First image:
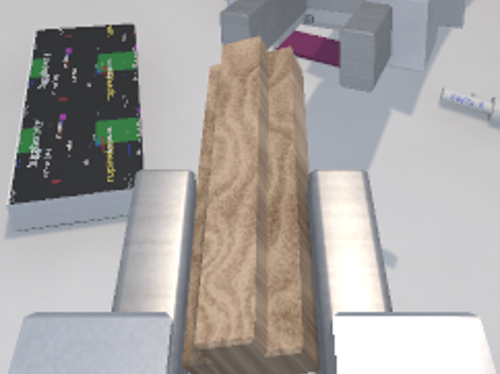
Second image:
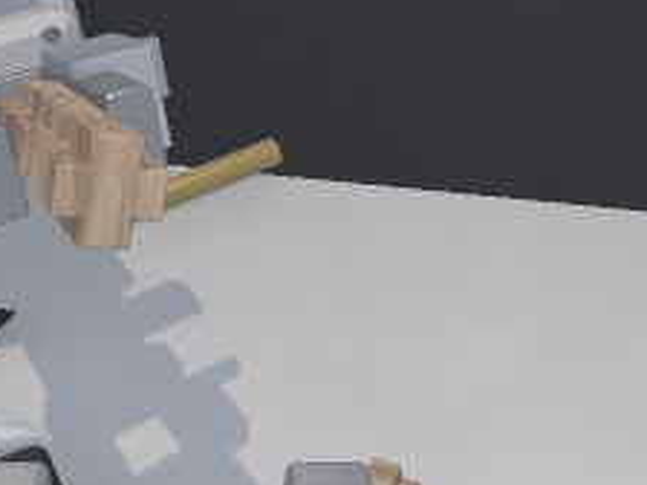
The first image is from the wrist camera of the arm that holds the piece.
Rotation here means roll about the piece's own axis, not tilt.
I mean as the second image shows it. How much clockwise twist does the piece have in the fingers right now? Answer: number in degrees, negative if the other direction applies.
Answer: +21
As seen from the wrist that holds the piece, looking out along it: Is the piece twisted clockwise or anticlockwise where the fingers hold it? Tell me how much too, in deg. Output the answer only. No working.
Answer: anticlockwise, 21°
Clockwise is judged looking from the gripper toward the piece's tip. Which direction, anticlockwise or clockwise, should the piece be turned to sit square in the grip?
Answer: clockwise
